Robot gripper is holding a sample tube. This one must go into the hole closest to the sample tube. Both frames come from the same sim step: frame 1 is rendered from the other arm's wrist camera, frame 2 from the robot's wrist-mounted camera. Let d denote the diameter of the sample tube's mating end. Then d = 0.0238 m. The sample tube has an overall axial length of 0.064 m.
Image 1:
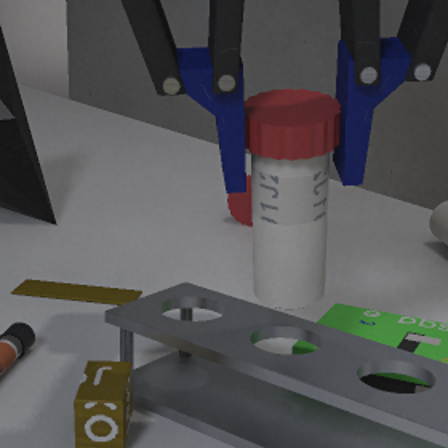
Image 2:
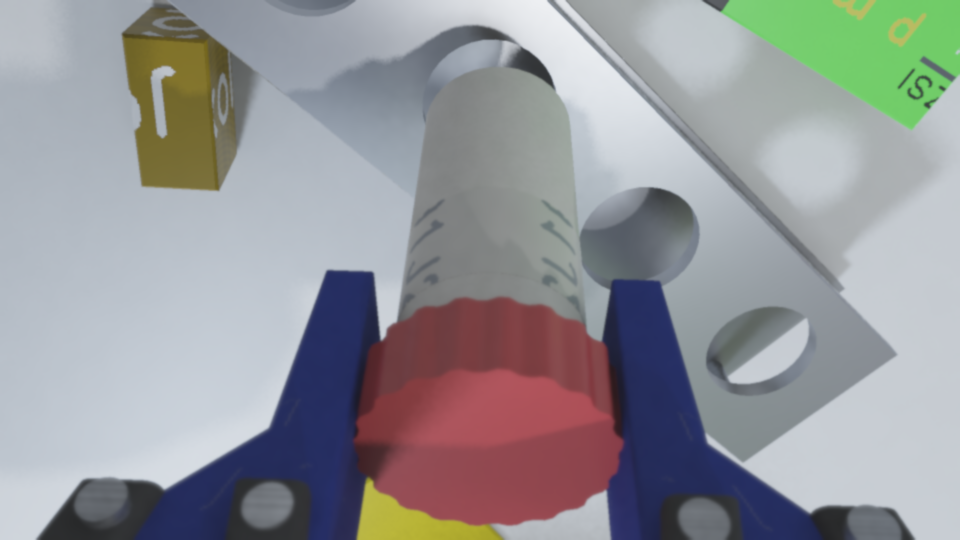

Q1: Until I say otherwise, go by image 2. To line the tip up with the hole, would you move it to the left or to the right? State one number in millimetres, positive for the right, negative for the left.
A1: -0.6
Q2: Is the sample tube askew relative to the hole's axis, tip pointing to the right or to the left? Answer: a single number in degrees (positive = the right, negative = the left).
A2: 7
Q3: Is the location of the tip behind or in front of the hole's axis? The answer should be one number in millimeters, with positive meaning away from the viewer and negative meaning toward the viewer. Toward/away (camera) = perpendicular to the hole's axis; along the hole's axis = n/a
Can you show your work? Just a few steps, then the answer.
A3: Image 2: tip at [497, 128], hole at [490, 107]
Image 1: tip at [289, 291], hole at [286, 339]
Let g be the gap along the axis, d the offset away from image 2's camera, and s the offset to the right in image 2
s ≈ 0.6 mm
In image 2 it looks 3.6 mm out along the axis: 0.35 g + 0.94 d - 0.01 s = 3.6
In image 1 it looks 16.2 mm out along the axis: 0.92 g - 0.36 d + 0.14 s = 16.2
Solving: g = 16.6 mm, d = -2.3 mm
Answer: -2.3
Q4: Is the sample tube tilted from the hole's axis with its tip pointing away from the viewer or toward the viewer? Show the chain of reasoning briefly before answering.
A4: If it were straight, the sample tube would be seen about 22° from end-on
It's seen about 34° from end-on
Its tail end leans 34 - 22 = 12° away from the viewer, so its tip points toward the viewer
Answer: Toward
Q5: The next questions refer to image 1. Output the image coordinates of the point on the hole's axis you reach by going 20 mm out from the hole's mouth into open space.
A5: [290, 284]
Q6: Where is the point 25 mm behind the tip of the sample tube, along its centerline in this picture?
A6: [289, 225]
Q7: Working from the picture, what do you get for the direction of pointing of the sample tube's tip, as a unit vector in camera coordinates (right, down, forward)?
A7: [0.02, 0.80, 0.60]
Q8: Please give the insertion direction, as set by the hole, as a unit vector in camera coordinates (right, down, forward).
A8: [-0.05, 0.91, 0.42]
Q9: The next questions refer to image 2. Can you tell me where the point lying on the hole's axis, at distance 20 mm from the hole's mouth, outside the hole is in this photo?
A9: [498, 150]
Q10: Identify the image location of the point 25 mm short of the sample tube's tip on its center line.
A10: [494, 226]
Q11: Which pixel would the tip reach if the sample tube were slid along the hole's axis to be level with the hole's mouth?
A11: [490, 94]
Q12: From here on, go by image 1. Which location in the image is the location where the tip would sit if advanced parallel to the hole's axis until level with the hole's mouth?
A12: [286, 337]
